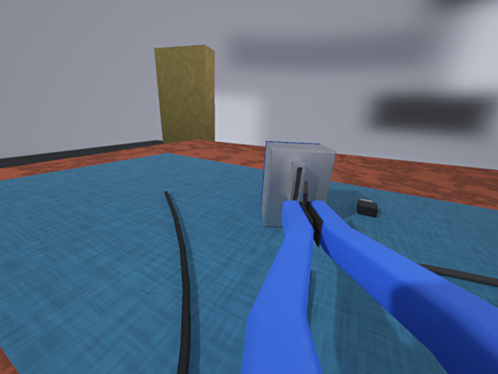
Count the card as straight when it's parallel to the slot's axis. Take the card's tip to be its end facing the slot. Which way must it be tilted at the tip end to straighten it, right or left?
left
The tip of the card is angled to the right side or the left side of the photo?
It is angled to the right side.
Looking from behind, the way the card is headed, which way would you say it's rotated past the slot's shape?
Counterclockwise.
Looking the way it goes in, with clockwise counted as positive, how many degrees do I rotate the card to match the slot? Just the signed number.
+3
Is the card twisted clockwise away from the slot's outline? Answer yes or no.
No
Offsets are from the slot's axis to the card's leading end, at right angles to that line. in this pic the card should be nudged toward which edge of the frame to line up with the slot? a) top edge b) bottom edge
a
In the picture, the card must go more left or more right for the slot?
More left
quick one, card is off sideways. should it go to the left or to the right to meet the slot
to the left
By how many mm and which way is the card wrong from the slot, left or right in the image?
2 mm right
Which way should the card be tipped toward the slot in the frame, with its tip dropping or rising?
rising
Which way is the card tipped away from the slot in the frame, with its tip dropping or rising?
dropping
